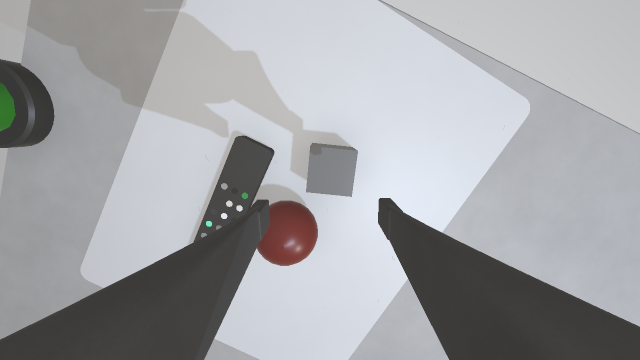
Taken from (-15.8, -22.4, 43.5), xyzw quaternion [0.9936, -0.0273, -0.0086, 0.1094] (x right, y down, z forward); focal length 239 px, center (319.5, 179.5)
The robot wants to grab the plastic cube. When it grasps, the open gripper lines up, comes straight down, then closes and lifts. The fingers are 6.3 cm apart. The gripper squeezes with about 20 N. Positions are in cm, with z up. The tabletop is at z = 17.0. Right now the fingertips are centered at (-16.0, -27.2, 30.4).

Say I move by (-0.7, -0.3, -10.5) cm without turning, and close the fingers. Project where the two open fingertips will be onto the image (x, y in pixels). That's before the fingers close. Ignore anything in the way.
(285, 179) and (347, 178)

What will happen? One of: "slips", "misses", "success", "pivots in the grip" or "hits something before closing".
hits something before closing
